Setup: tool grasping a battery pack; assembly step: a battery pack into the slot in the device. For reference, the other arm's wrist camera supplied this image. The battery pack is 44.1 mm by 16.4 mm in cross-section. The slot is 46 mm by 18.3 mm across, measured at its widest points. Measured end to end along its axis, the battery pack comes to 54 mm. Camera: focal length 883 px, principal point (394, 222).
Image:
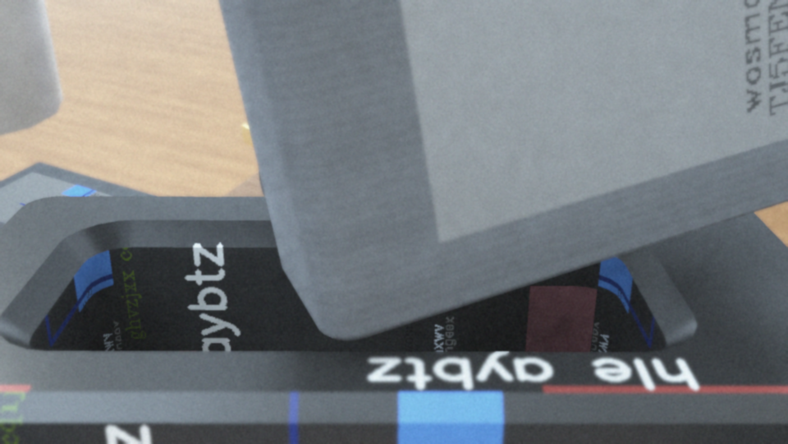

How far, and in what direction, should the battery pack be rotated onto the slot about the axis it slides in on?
19 degrees clockwise

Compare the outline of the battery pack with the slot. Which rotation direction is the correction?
Clockwise

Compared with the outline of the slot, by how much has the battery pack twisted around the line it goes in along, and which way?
Anticlockwise, 19°.

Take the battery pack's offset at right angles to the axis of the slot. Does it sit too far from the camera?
Yes.

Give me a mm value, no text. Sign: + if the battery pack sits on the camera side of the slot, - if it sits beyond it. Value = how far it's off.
-2.2

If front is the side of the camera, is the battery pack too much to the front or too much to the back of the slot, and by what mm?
Too much to the back, 2.2 mm.

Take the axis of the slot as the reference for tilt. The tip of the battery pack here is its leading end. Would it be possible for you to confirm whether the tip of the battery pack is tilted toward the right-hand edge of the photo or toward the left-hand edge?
It is tilted toward the right-hand edge.

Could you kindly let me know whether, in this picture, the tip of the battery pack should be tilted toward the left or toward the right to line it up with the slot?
The tip should be tilted toward the left.

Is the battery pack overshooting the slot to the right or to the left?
right

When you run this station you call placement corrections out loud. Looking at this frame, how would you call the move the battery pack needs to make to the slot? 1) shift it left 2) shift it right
1

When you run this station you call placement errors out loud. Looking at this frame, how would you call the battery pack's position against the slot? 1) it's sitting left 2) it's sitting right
2
